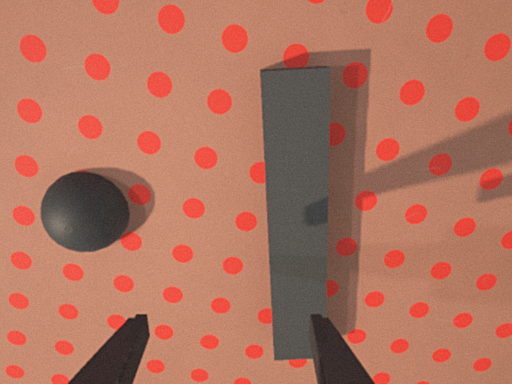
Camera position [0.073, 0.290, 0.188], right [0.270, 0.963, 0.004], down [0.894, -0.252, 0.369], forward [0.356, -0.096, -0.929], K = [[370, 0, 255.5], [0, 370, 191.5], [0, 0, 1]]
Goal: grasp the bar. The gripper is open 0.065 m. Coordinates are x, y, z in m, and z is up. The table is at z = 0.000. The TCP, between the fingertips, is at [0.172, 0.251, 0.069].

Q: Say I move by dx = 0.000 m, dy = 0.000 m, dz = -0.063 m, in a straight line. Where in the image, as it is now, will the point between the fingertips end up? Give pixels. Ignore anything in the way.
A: [236, 246]

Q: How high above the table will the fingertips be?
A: 0.005 m

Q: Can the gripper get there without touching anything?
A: No.
